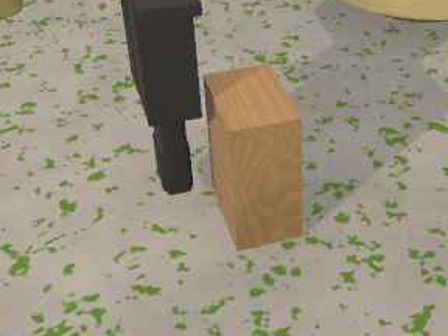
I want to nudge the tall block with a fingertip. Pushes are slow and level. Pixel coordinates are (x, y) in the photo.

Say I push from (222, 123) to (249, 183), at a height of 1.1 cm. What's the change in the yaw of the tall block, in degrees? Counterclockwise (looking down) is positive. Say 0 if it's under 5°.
0
